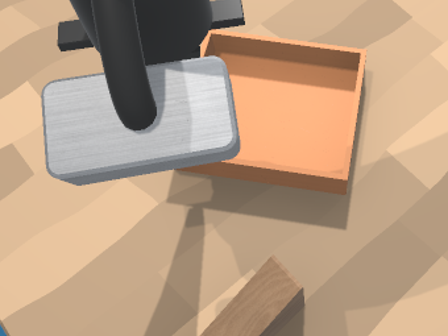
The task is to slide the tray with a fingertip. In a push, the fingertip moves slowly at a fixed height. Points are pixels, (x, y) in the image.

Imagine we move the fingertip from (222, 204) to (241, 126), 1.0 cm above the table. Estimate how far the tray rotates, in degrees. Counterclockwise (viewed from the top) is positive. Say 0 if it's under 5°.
-15

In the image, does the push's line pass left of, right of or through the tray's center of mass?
Left of it

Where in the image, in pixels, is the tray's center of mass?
(273, 111)

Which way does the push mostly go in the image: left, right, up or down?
up
